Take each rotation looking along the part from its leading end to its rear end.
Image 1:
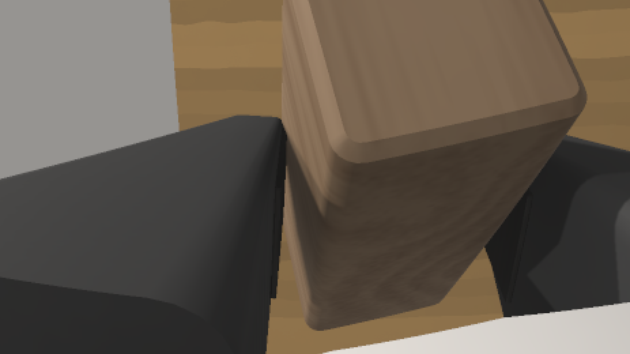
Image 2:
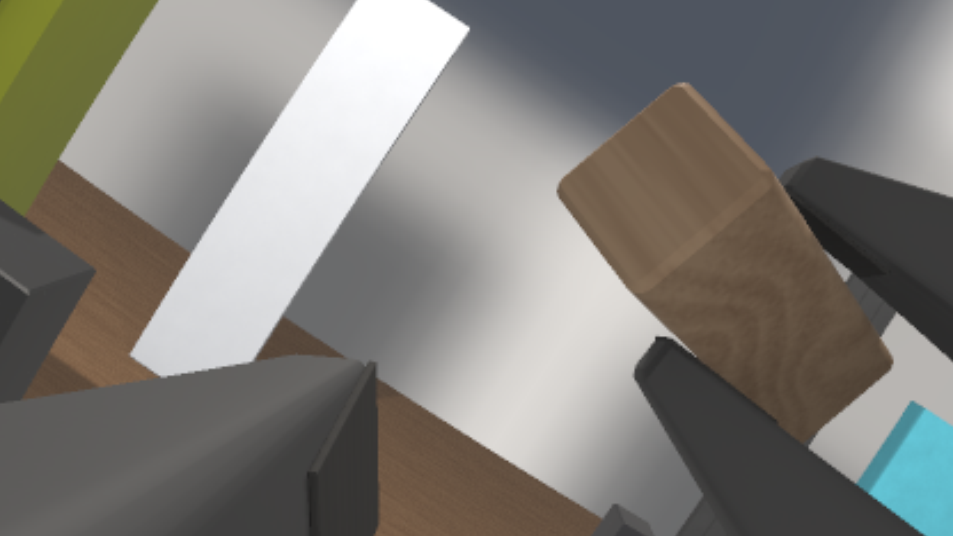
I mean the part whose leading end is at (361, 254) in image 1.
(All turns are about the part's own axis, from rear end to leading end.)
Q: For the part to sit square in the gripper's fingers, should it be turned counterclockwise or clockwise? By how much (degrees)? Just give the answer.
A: 15 degrees counterclockwise
